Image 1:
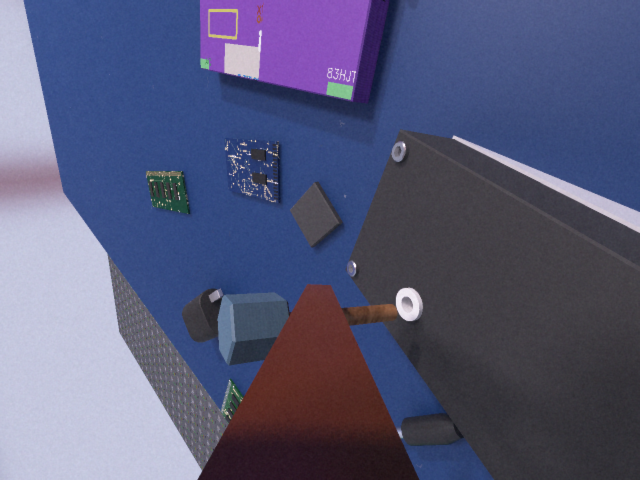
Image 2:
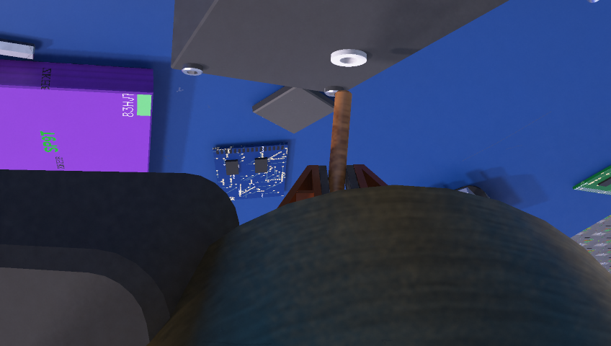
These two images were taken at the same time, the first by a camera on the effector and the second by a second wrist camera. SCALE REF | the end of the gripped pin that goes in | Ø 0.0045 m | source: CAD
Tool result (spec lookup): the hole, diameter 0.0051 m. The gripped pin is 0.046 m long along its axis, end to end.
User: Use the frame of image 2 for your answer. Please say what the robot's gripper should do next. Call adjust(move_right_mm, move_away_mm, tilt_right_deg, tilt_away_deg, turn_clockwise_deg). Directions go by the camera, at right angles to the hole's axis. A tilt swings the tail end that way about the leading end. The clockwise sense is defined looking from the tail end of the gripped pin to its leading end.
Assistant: adjust(1.3, 6.0, 4, 0, 0)
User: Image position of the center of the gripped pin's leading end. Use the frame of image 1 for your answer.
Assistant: (393, 312)
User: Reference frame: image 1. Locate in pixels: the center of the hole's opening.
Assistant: (407, 304)
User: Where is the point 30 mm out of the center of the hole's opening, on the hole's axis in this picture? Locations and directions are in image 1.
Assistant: (322, 319)
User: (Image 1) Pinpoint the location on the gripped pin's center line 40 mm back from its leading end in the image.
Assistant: (251, 326)
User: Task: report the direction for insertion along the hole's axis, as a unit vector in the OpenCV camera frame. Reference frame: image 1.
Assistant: [0.88, -0.03, 0.48]
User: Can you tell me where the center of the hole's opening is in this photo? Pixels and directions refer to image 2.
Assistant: (348, 60)
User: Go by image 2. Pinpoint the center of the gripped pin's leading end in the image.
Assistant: (343, 91)
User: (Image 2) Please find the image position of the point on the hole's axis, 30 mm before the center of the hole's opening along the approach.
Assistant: (347, 165)
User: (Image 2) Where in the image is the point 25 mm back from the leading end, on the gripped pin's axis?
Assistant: (336, 184)
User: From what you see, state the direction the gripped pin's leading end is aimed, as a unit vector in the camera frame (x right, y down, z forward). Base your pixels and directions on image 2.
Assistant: [0.09, -0.98, 0.16]
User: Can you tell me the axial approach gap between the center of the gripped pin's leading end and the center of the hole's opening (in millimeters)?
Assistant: 11.0 mm
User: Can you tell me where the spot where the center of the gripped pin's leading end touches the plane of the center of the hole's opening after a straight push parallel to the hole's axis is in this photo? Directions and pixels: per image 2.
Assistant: (344, 52)
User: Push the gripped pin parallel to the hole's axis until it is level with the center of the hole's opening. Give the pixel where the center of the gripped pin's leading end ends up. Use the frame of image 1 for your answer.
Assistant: (422, 306)
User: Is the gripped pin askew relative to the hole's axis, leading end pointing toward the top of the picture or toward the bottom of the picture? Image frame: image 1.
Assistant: Down
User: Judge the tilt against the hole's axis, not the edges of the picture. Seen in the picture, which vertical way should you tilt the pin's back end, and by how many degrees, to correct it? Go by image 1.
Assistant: Down, 3°
